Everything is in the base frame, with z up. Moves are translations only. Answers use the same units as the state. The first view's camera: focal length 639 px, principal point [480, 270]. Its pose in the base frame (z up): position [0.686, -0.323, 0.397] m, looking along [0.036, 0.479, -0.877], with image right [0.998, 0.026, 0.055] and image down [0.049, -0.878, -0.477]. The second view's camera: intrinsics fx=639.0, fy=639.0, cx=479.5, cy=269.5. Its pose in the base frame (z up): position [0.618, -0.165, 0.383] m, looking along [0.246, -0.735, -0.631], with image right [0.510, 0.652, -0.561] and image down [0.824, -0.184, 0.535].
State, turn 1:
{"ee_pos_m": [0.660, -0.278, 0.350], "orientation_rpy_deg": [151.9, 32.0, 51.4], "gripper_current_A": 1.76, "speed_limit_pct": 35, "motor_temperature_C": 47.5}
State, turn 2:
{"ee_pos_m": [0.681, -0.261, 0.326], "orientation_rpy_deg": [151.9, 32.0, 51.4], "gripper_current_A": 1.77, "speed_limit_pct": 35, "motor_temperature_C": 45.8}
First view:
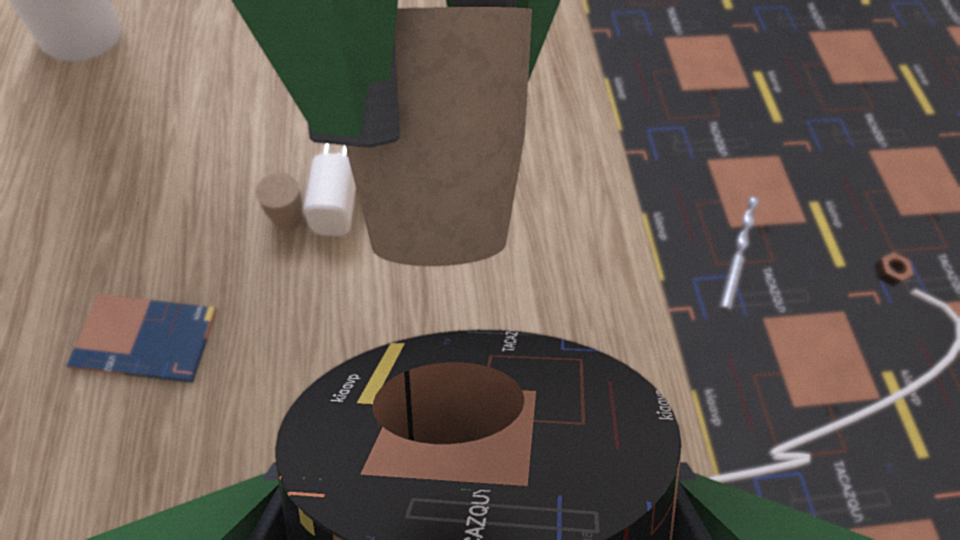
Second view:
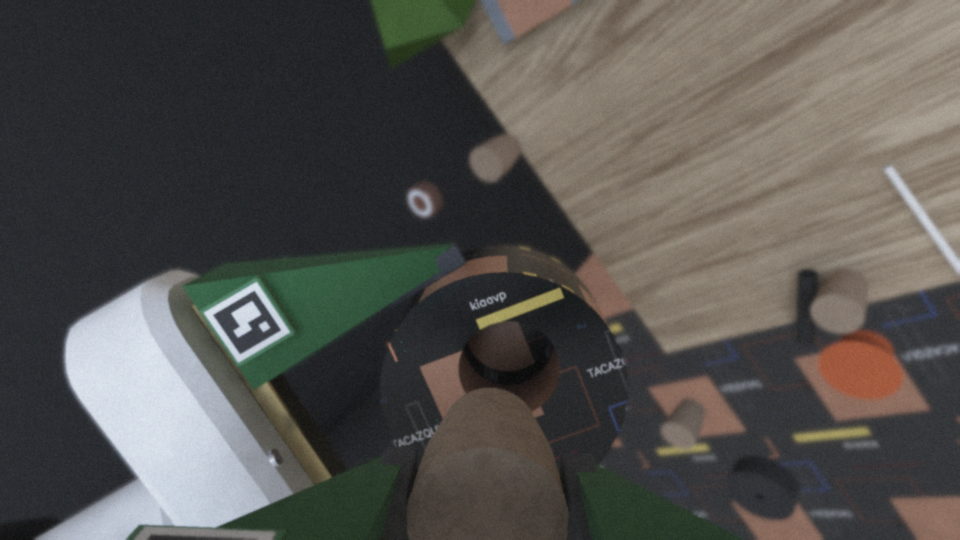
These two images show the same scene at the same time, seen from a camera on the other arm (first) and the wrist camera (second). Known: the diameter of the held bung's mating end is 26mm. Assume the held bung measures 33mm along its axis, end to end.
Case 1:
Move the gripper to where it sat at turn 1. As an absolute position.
[0.660, -0.278, 0.350]
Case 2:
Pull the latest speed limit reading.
35%
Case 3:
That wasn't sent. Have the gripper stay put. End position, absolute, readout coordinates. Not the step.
[0.681, -0.261, 0.326]
